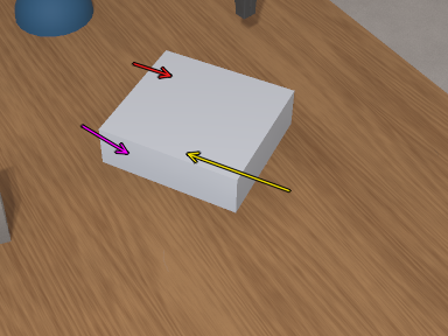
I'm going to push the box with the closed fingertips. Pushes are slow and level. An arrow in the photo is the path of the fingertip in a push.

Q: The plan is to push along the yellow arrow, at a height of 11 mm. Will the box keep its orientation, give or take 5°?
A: No.
